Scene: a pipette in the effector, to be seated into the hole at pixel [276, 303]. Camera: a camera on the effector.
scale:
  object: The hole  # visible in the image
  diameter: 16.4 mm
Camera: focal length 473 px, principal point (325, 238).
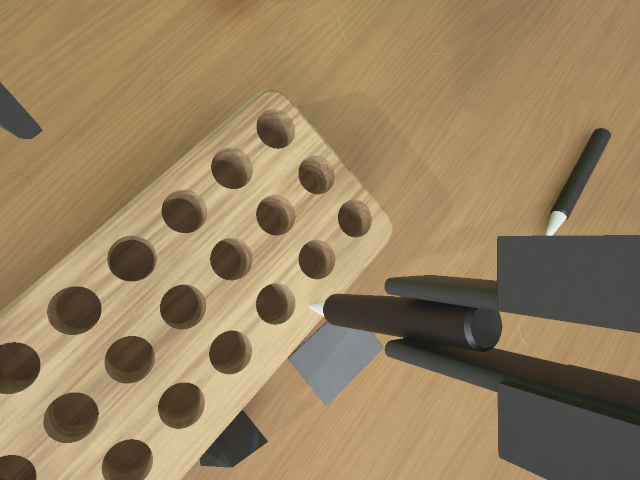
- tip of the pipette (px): (310, 306)
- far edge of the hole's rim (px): (295, 307)
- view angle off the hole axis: 17°
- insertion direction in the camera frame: [-0.39, 0.07, 0.92]
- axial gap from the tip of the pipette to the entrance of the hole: 1.4 mm
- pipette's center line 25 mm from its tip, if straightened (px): (335, 310)
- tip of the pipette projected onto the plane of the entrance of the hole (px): (309, 306)

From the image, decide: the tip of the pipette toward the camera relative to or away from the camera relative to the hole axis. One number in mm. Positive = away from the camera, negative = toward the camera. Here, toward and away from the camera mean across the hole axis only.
14.2

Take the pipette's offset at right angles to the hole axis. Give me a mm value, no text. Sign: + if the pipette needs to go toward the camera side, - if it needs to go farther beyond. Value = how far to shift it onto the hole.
14.2

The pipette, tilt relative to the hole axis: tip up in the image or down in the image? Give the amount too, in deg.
1° down

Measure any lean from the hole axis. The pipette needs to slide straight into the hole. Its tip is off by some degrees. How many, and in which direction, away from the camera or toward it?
3 degrees, toward the camera.
